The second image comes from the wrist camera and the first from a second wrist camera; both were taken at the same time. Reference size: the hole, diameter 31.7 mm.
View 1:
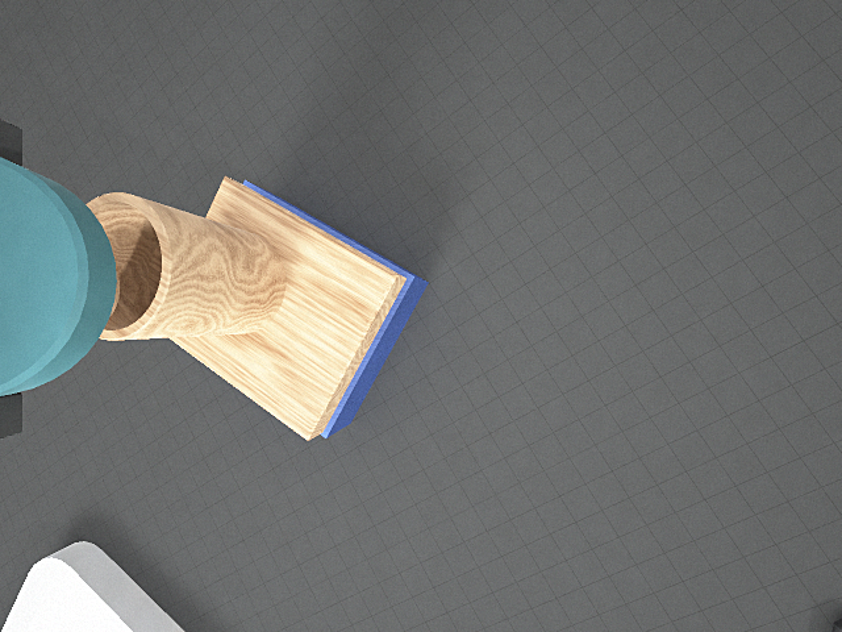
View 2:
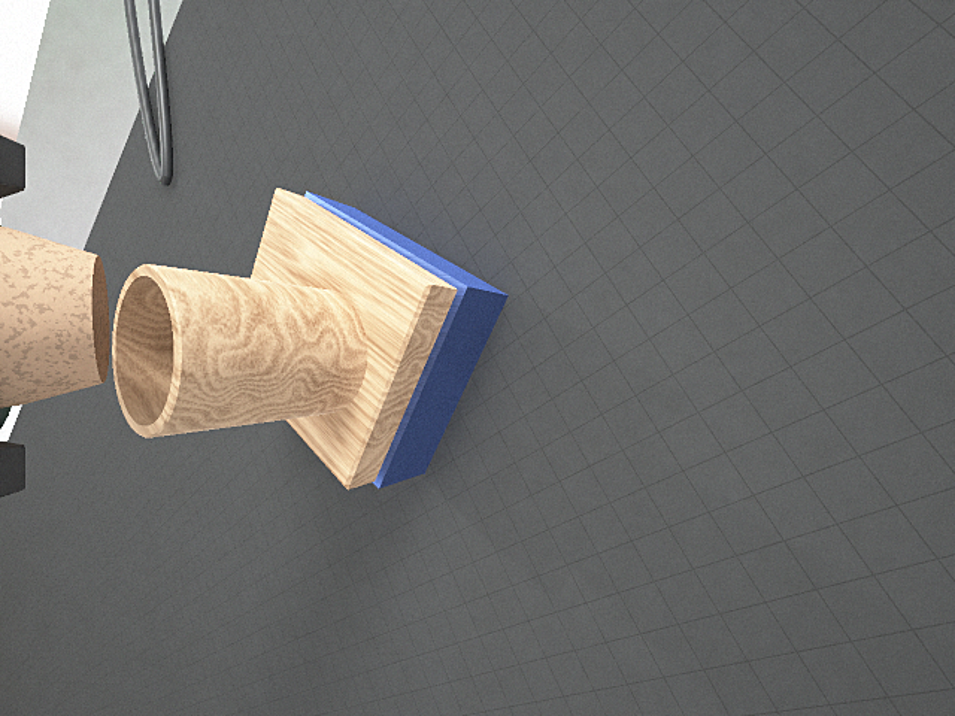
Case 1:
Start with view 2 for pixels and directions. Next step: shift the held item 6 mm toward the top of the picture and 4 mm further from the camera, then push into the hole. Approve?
Not yet. That move goes the wrong way. Swing the held item's back end 20° nearer to the camera, pivoting on its leading end. Move the held item 6 mm toward the bottom of the picture and 4 mm further from the camera. Then slide it straight in.
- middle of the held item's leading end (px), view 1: [63, 288]
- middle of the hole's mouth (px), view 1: [110, 266]
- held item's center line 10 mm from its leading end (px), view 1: [22, 283]
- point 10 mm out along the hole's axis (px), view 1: [63, 260]
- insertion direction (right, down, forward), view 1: [0.25, 0.01, 0.97]
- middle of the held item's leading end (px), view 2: [101, 319]
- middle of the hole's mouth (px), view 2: [141, 351]
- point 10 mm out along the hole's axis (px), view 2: [79, 350]
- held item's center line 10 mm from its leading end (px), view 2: [28, 318]
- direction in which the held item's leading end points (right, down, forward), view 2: [0.82, -0.02, 0.57]
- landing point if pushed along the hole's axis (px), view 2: [148, 322]
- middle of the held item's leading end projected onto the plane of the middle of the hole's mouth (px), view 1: [98, 290]
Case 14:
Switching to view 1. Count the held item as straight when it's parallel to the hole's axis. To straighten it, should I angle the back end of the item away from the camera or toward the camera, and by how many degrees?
Away from the camera, 20 degrees
